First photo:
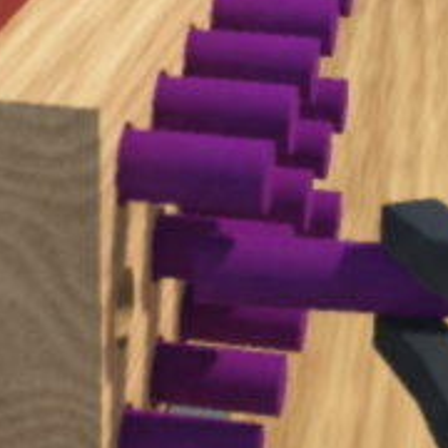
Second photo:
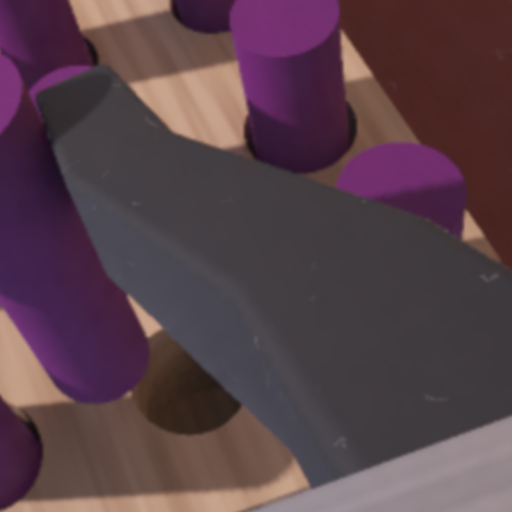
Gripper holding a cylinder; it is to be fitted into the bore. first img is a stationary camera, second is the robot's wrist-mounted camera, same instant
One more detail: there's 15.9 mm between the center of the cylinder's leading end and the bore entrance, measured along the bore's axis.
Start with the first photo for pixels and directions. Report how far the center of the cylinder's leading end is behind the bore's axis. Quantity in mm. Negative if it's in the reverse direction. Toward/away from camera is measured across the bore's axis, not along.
-3.4
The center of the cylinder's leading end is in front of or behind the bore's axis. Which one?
in front
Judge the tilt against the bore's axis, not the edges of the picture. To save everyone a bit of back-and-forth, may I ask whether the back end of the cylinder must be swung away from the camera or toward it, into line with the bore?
Toward
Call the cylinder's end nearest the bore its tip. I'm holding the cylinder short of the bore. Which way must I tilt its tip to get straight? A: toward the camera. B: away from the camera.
B
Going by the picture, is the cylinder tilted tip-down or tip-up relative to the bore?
tip-down
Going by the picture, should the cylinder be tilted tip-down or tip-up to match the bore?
tip-up
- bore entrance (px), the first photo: [125, 308]
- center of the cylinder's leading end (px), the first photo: [197, 267]
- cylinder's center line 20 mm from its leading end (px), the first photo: [288, 272]
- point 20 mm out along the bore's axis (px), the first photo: [213, 317]
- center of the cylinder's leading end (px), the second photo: [97, 354]
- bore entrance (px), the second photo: [188, 377]
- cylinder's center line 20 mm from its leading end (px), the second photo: [59, 288]
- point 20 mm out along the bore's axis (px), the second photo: [166, 325]
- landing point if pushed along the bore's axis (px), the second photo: [119, 393]
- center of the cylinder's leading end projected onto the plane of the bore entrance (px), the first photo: [127, 260]
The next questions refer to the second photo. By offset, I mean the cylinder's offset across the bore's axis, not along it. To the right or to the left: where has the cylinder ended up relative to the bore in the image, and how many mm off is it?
To the left, 10.8 mm
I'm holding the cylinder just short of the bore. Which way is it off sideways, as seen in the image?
Left.
